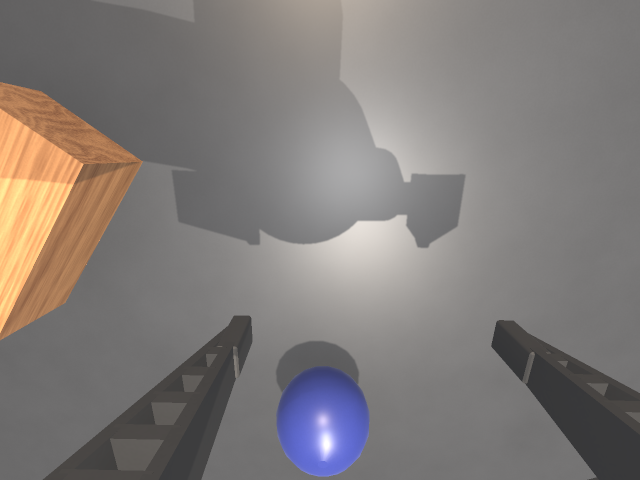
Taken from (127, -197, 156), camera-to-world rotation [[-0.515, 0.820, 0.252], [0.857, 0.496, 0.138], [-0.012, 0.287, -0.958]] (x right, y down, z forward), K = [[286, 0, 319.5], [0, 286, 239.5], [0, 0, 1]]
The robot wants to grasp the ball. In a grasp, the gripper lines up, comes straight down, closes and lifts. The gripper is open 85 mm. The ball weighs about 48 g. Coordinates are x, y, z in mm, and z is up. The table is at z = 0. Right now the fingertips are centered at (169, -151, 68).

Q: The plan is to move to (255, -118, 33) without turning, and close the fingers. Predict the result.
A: It's held firmly, and lifts cleanly.

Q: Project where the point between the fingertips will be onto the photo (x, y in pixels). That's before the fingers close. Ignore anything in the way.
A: (324, 433)

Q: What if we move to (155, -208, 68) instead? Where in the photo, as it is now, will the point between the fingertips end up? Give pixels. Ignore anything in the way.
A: (246, 216)

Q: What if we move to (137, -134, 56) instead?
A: (451, 267)

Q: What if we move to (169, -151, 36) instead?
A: (360, 289)

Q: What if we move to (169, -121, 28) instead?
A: (408, 310)

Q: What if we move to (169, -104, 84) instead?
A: (500, 424)

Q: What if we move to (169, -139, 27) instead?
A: (378, 292)

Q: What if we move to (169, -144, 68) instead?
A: (388, 340)

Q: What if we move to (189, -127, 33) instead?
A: (379, 340)
